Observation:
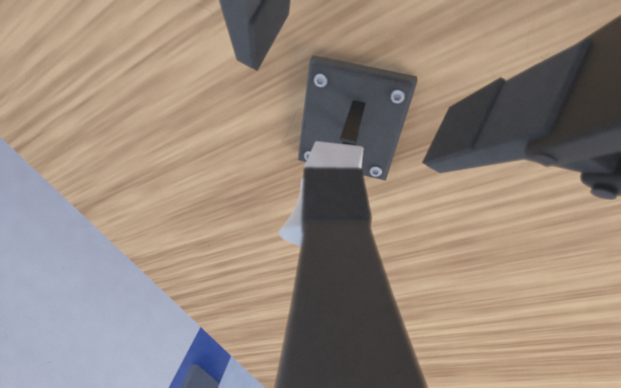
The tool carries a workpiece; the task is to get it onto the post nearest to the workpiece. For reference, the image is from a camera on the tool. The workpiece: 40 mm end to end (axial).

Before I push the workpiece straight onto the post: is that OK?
No. Roll the workpiece 7° clockwise, as seen from its back end. Move the workpiece 1.4 mm to the right and 1.9 mm further from the camera. Then guide it straight on.
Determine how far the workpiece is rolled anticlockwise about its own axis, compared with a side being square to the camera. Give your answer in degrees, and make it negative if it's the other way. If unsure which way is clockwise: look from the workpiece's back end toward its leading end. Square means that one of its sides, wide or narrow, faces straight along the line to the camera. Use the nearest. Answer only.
12
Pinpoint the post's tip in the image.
[347, 141]
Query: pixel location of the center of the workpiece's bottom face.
[338, 158]
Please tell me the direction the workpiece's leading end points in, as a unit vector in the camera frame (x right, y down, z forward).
[0.22, -0.59, 0.78]
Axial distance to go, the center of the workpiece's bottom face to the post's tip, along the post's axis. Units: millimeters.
16.4 mm
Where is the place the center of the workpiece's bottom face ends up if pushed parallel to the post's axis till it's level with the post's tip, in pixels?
[345, 136]
